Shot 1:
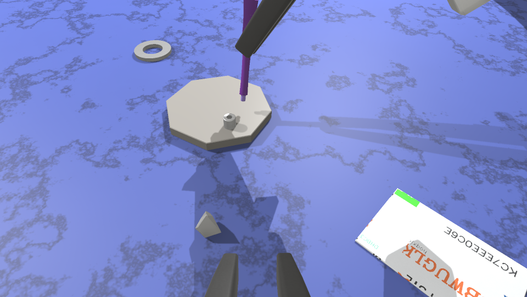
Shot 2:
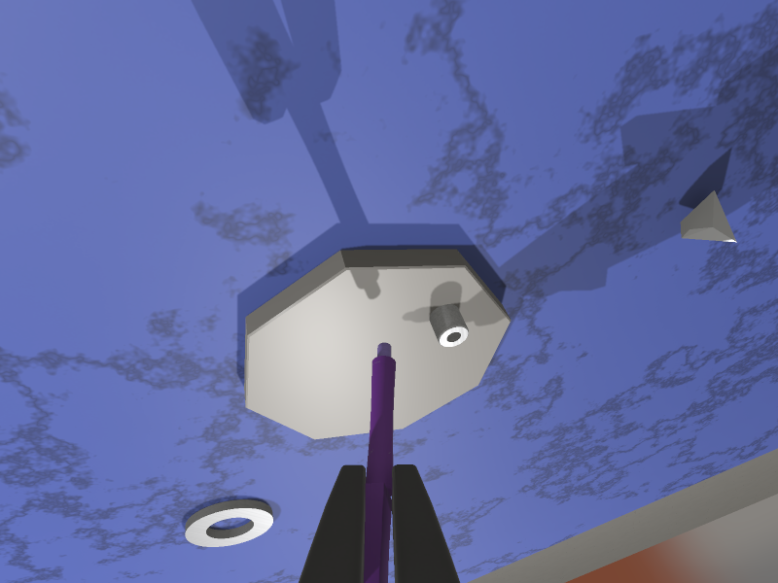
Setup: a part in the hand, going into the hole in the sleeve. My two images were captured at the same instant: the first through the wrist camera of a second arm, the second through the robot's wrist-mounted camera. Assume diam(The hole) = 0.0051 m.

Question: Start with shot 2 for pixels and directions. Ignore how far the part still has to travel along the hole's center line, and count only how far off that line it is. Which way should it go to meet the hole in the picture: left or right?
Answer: Right
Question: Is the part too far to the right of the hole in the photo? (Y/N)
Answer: N
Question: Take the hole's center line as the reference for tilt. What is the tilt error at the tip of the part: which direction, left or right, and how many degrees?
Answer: Right, 15°
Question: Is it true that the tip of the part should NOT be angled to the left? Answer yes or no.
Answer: no
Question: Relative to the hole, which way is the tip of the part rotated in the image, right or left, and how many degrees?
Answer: Right, 15 degrees
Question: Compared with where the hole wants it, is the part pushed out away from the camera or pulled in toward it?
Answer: Pulled in
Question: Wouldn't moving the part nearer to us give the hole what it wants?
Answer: No
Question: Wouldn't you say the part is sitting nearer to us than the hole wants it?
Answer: Yes
